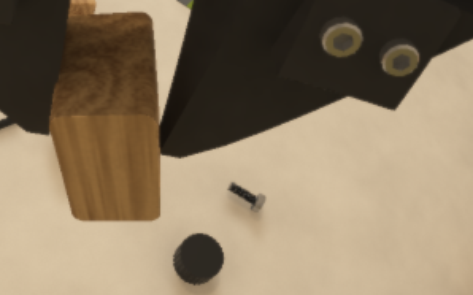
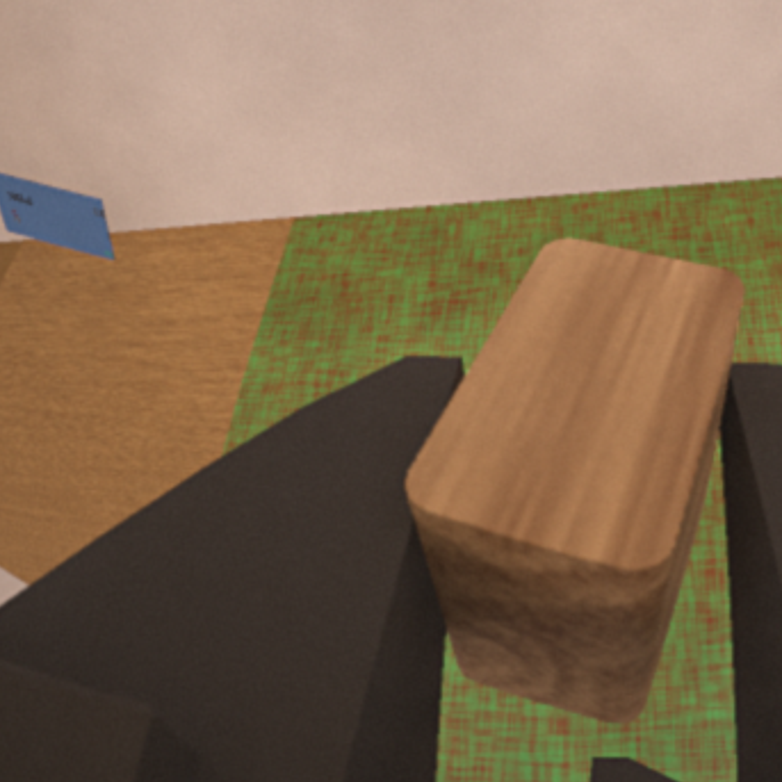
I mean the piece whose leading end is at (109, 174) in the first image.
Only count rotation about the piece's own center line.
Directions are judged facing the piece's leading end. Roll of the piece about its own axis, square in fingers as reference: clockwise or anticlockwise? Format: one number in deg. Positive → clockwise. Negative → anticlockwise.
-16.6
